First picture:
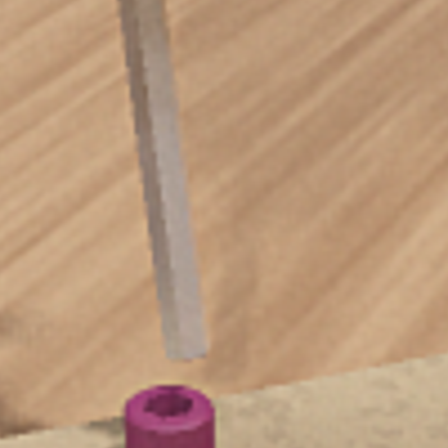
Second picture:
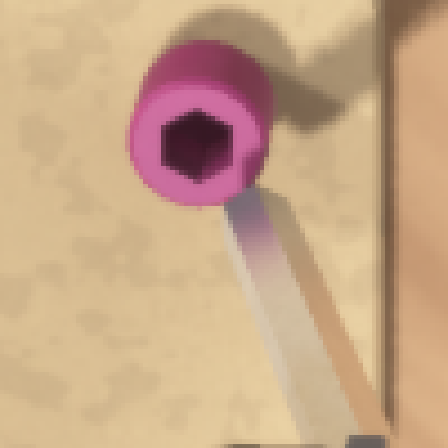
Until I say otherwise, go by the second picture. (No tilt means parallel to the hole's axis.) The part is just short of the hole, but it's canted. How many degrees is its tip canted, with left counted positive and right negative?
+12.8°

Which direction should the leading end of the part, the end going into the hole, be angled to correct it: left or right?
right

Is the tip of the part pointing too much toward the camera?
No

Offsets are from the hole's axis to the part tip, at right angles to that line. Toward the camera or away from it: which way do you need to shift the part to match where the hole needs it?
Toward

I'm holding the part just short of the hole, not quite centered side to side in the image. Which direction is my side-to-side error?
Rightward.

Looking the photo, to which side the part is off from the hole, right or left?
Right

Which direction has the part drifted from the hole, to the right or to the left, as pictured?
It has drifted to the right.
